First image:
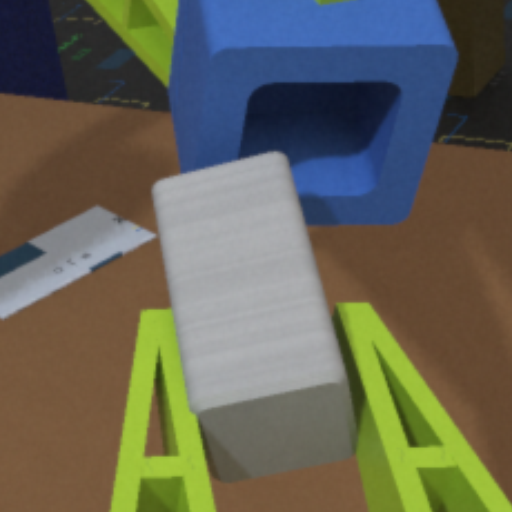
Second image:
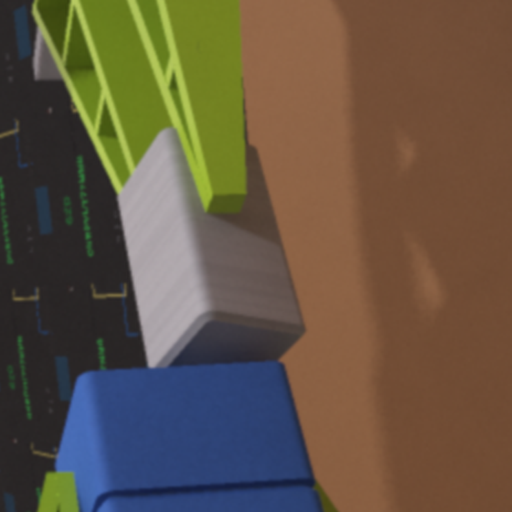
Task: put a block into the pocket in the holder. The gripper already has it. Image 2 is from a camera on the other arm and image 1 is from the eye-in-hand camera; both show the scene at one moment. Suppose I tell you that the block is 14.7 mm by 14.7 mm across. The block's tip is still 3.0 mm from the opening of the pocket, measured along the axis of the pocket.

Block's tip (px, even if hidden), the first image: [227, 206]
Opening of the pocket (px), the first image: [315, 141]
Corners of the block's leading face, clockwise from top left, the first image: [156, 180], [277, 150], [294, 231], [180, 258]
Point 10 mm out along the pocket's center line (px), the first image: [332, 205]
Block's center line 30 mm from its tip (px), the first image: [276, 428]
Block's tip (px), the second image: [227, 358]
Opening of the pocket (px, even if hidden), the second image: [163, 419]
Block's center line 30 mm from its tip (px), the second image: [186, 175]
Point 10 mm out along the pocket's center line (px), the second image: [150, 353]
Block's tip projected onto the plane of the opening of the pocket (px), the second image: [232, 378]
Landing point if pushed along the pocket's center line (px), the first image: [223, 188]

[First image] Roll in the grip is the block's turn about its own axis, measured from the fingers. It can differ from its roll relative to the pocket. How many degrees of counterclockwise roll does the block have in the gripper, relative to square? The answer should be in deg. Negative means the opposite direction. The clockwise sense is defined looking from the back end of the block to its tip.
17

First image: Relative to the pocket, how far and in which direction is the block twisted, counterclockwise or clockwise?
It's twisted 17° counterclockwise.

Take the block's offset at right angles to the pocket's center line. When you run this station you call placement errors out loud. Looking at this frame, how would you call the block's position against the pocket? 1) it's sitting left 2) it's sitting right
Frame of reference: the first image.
1

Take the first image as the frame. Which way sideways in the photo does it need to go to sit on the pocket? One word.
right

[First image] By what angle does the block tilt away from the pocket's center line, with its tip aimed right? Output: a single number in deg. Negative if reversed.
-1

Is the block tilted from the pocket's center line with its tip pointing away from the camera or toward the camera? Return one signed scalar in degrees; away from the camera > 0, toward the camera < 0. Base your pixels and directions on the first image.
-2

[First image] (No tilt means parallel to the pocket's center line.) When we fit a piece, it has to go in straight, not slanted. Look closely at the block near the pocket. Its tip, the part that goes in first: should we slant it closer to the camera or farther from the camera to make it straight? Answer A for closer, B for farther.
B

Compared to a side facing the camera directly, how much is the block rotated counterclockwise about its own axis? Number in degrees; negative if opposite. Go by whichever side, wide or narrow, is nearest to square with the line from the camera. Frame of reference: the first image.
1

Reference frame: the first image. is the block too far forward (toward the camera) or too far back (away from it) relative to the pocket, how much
too far back, 4 mm

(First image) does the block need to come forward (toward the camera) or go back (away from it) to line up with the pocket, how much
forward, 4 mm

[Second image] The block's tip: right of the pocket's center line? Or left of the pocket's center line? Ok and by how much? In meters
Right, 0.009 m

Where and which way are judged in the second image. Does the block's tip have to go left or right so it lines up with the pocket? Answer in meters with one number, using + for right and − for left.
-0.009

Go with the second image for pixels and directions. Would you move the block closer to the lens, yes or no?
No

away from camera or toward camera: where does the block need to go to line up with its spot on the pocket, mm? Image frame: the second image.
away from camera, 6 mm
